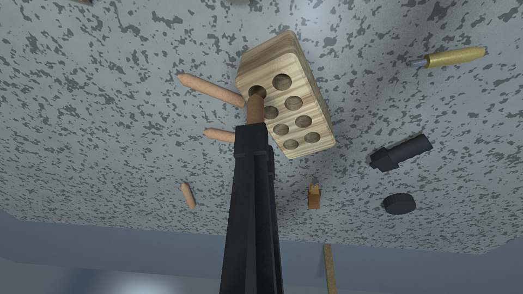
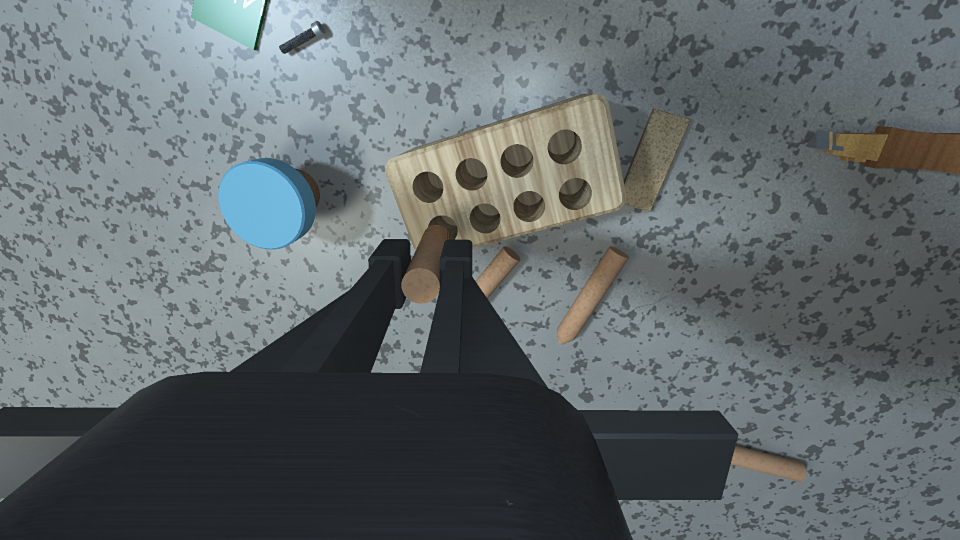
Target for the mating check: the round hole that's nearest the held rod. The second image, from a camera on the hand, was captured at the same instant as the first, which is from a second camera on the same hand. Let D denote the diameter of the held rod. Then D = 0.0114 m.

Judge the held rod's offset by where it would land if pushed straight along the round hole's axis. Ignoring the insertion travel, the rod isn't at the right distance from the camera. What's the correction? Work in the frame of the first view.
Move it farther from the camera.
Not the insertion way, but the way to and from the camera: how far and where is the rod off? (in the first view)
1 mm too close to the camera
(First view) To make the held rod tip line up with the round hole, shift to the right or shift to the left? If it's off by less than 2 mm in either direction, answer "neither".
neither
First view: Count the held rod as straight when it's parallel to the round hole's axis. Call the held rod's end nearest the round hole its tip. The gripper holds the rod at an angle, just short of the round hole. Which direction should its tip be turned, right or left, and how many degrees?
Right, 5.2 degrees
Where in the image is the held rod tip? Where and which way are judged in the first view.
[255, 95]
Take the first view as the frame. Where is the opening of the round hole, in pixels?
[257, 93]
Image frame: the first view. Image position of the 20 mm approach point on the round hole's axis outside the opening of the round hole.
[254, 110]
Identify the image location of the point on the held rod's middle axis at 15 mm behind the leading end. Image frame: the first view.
[255, 110]
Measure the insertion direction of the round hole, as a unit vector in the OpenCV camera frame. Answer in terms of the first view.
[0.07, -0.73, 0.68]
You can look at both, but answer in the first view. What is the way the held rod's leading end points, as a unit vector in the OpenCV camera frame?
[-0.01, -0.80, 0.60]
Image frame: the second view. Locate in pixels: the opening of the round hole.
[442, 230]
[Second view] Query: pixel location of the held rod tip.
[437, 233]
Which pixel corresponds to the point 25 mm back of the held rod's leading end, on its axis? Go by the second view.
[432, 250]
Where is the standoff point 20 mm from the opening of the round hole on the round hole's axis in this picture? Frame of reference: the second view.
[433, 244]
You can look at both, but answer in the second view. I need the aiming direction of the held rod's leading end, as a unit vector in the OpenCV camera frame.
[-0.01, -0.33, 0.94]
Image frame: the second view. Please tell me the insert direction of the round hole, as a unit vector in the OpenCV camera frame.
[0.11, -0.38, 0.92]
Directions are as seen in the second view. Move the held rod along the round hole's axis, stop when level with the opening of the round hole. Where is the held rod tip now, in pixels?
[439, 231]
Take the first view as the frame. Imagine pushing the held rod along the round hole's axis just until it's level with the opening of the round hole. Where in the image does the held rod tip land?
[256, 91]
